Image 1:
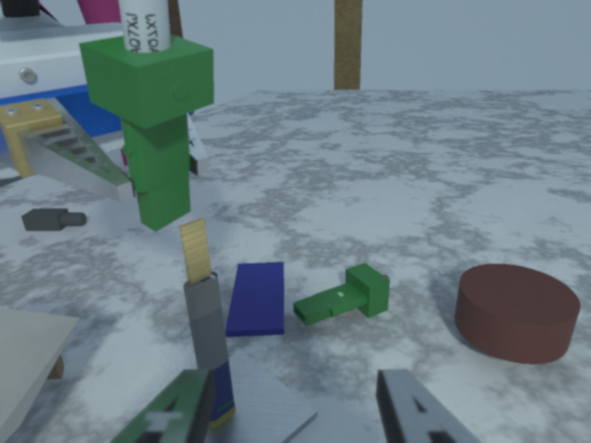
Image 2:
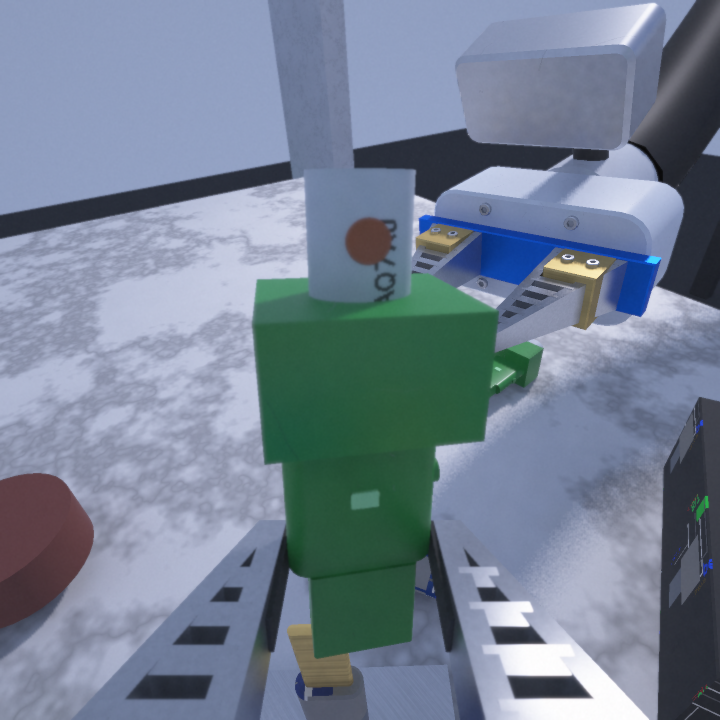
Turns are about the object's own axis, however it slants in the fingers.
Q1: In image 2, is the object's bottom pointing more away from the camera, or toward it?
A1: Away
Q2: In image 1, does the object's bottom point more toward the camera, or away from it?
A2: Away
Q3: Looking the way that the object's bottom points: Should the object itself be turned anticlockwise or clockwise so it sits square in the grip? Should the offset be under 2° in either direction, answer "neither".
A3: Clockwise
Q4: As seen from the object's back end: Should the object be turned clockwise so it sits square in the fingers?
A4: Yes
